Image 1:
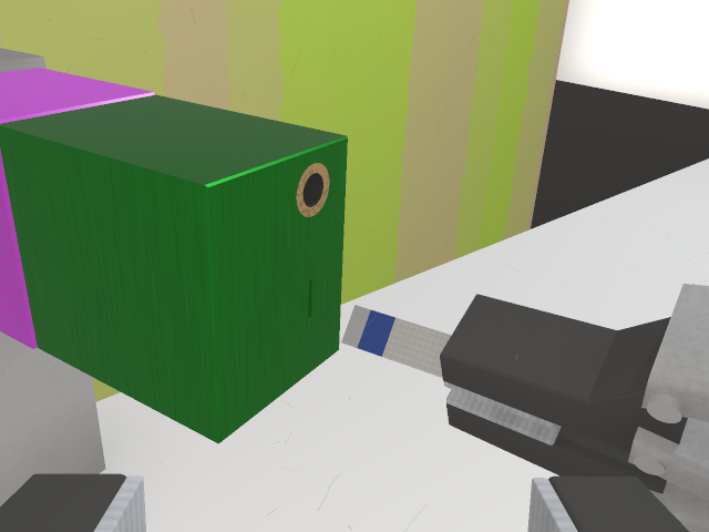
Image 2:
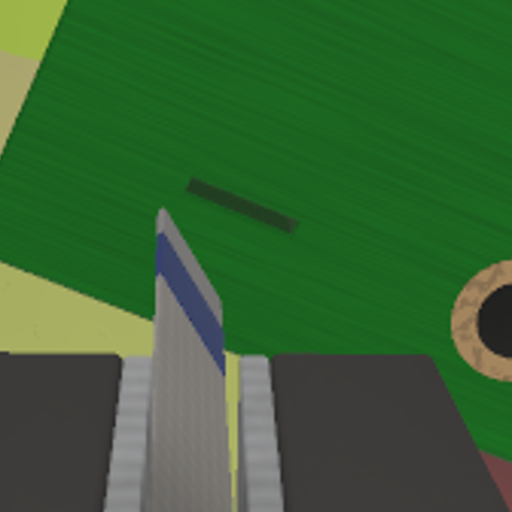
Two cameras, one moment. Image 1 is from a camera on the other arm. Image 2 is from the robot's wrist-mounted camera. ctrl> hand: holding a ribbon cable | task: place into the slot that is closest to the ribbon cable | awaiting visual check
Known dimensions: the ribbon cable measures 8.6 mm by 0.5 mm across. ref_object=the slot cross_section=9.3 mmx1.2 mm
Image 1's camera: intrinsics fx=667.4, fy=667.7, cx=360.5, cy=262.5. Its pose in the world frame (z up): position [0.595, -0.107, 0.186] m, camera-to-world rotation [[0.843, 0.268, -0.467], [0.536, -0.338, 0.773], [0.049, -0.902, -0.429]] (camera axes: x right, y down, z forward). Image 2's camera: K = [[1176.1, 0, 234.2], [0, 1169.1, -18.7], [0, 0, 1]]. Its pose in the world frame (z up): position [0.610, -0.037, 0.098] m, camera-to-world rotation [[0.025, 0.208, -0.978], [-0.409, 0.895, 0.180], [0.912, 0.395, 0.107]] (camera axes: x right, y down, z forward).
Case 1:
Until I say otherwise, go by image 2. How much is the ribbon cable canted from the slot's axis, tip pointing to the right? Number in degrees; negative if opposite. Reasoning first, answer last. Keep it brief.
Tip at (189, 256)
20 mm back along its center line: (192, 418)
If it were straight, that would be at (185, 410)
The difference has a component of 6.6 px to the right
At about 17.7 px/mm, that's 6.6 / 17.7 = 0.4 mm
Its tail end leans asin(0.4 / 20) = 1° that way, so its tip points to the left
So: -1
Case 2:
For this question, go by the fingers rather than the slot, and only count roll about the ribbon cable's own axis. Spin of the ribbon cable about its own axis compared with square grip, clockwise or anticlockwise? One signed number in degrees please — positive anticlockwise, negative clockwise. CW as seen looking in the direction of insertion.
+29
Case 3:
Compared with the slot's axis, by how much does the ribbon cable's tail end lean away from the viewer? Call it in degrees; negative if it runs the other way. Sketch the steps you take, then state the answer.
If it were straight, the ribbon cable would be seen about 25° from end-on
It's seen about 27° from end-on
Its tail end leans 27 - 25 = 2° away from the viewer, so its tip points toward the viewer
So: +2
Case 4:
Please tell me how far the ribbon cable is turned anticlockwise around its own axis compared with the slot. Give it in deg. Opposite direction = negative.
-38
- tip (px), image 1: (348, 323)
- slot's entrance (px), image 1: (311, 300)
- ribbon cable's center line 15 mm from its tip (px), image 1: (410, 344)
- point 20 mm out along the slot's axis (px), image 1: (390, 328)
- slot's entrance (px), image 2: (241, 207)
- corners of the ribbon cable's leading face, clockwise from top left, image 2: (157, 210), (164, 207), (221, 301), (214, 304)
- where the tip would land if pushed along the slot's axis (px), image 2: (191, 209)
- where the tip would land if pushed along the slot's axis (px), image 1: (315, 311)
